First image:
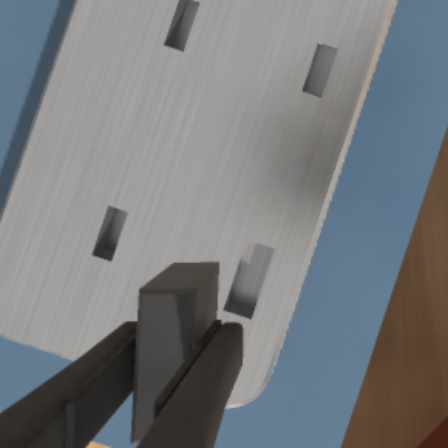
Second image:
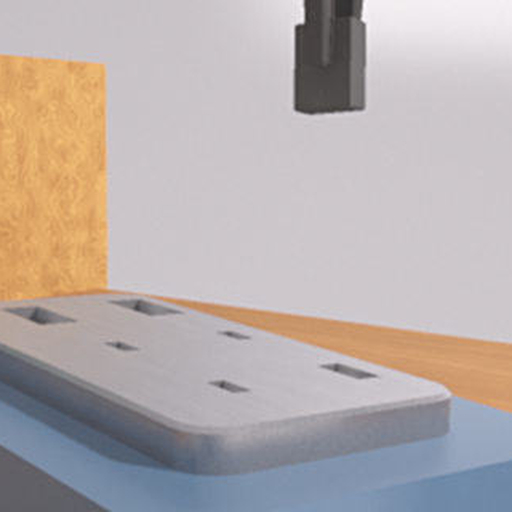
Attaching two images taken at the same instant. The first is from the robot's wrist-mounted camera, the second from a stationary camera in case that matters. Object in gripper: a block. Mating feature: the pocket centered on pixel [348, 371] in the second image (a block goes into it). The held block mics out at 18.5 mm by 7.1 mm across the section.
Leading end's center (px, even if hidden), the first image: x=194, y=321
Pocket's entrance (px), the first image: x=249, y=279
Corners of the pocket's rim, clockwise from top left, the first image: x=246, y=239, x=275, y=248, x=251, y=319, x=223, y=310
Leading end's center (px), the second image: x=329, y=111
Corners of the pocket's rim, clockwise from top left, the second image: x=315, y=365, x=338, y=363, x=381, y=376, x=358, y=379
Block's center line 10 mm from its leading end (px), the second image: x=329, y=73
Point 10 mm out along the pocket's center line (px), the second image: x=349, y=334
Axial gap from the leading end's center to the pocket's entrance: 68 mm
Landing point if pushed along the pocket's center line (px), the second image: x=321, y=361
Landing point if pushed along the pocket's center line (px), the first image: x=269, y=230
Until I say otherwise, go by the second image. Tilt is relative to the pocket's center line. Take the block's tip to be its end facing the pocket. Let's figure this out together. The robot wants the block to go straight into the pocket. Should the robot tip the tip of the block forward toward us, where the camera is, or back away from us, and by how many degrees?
Back away from us, 9 degrees.
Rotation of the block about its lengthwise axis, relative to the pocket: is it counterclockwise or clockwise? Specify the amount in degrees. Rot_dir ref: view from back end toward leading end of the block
Counterclockwise, 17 degrees
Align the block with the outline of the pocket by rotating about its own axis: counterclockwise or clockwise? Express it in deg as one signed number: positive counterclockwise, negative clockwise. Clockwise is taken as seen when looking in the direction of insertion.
-17
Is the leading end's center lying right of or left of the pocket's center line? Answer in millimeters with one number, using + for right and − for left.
-7
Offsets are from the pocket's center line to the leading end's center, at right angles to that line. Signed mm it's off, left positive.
7 mm
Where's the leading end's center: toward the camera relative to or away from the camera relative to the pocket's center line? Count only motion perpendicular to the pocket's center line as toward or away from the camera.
Away
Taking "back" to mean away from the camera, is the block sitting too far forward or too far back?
too far back
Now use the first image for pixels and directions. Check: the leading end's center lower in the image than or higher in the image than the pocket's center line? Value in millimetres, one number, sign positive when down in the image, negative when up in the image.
-13
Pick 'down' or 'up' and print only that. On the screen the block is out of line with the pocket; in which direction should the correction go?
down
